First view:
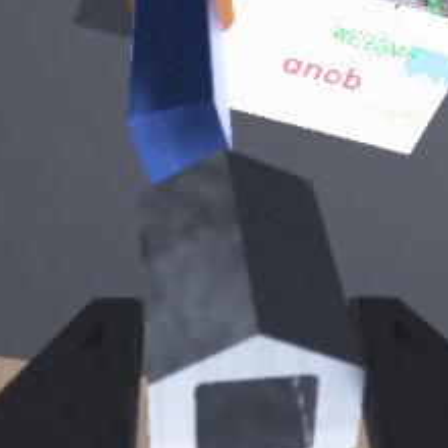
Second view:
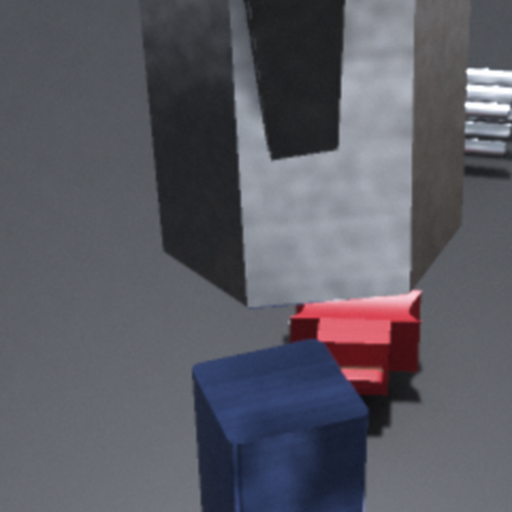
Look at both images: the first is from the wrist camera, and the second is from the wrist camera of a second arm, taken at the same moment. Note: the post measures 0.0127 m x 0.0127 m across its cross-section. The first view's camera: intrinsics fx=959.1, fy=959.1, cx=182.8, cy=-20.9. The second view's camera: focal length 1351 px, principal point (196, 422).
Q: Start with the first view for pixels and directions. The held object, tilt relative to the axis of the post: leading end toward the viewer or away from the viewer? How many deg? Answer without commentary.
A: 0.9° away

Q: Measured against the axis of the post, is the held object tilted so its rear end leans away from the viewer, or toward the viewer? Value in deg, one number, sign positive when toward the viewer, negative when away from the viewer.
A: 0.9

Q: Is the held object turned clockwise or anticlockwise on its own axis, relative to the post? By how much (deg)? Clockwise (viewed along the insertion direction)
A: 13.6° clockwise

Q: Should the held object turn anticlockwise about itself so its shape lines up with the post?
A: yes

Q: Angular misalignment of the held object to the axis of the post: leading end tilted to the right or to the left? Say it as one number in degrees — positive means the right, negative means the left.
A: -3.7

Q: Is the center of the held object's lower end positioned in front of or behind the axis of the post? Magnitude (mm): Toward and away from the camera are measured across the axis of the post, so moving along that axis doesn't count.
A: 3.9 mm behind

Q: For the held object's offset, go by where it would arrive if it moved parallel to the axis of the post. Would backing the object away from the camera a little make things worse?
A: Yes

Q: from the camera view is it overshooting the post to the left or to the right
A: to the right

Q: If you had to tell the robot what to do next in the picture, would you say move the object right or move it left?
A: I'd say move it left.
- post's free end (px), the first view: (180, 143)
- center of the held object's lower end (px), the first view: (224, 222)
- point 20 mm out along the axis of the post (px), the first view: (183, 252)
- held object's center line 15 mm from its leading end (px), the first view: (239, 313)
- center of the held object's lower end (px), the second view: (312, 241)
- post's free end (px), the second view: (277, 388)
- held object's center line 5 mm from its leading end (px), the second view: (310, 188)
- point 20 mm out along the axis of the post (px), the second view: (273, 187)
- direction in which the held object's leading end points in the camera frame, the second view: [0.07, 0.83, 0.56]
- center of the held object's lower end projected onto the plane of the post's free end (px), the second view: (312, 350)
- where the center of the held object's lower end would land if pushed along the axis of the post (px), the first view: (220, 162)

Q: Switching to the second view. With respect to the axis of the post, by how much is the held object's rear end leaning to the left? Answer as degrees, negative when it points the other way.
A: 1.3

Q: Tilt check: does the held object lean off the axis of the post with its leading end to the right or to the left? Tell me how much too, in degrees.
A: 1.3° right

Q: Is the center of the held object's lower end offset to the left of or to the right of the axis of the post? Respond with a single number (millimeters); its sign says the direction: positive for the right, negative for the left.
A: 3.2

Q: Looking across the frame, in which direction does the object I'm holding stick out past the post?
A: To the right.
